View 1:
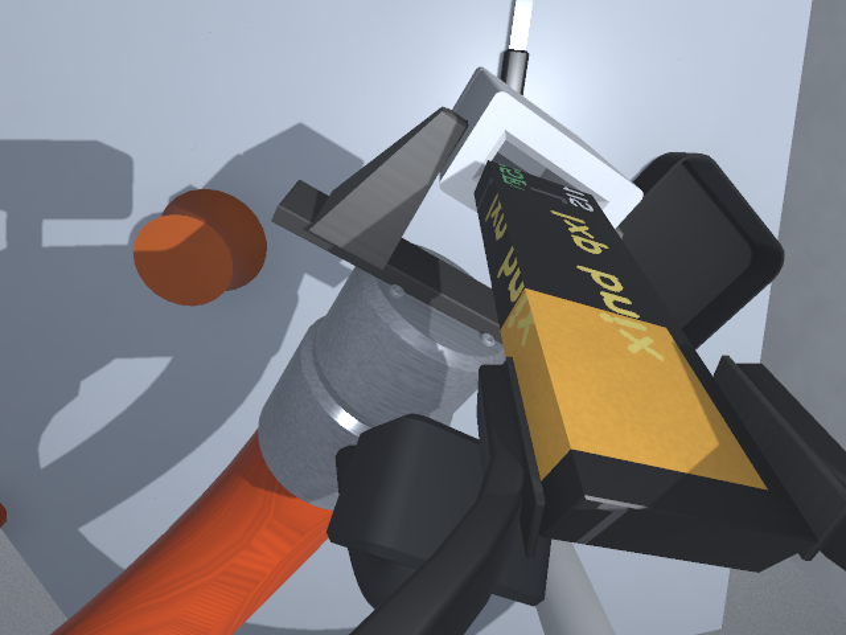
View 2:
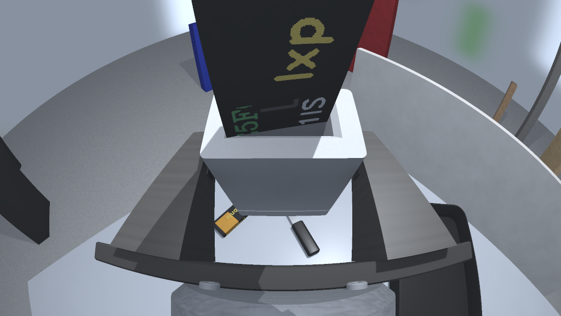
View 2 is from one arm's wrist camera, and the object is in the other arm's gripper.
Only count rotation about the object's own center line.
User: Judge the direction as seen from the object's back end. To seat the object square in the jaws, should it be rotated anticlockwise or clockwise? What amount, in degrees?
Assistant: anticlockwise, 20°

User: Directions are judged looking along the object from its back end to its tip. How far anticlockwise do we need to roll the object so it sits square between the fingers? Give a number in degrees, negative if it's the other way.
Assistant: 20

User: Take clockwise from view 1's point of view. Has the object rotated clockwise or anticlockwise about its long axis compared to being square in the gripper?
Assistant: clockwise

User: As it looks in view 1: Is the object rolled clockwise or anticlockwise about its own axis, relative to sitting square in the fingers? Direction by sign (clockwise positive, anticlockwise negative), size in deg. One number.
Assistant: 20
